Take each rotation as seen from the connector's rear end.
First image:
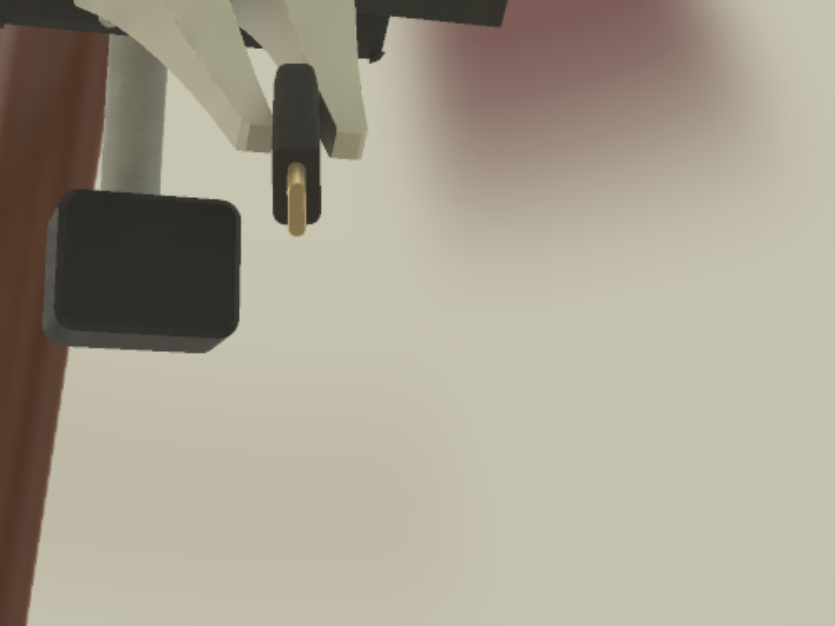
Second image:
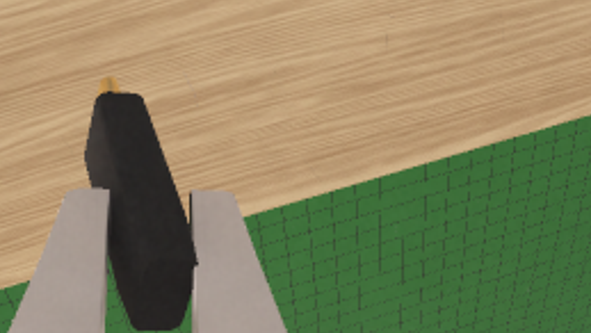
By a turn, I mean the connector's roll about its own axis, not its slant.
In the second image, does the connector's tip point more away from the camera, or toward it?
Away
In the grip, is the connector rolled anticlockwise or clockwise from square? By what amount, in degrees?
11° clockwise
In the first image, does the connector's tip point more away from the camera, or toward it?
Toward
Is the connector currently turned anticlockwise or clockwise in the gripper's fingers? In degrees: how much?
11° clockwise
